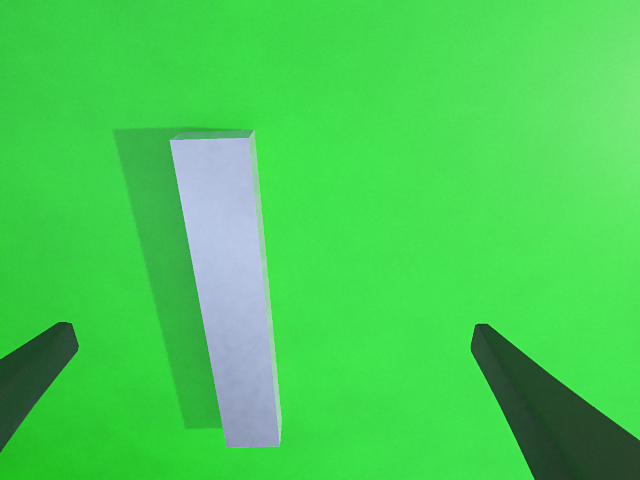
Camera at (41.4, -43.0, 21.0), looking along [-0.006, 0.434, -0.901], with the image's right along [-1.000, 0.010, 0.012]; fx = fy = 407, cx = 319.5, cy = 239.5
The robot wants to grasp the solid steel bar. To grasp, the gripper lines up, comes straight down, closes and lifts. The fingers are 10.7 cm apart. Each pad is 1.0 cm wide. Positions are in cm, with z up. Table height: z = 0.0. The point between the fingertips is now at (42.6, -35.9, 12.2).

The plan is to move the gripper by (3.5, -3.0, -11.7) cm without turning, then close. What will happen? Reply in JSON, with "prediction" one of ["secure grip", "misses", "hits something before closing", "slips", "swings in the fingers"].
{"prediction": "swings in the fingers"}

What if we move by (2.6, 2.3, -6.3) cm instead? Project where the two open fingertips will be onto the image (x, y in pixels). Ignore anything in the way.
(106, 284) and (354, 285)
